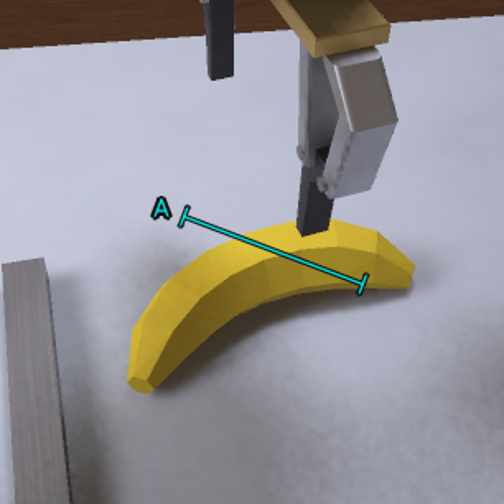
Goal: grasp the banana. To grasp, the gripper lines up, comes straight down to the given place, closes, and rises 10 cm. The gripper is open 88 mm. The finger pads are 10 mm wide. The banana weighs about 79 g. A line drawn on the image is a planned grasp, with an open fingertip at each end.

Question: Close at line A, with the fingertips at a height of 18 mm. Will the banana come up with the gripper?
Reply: No
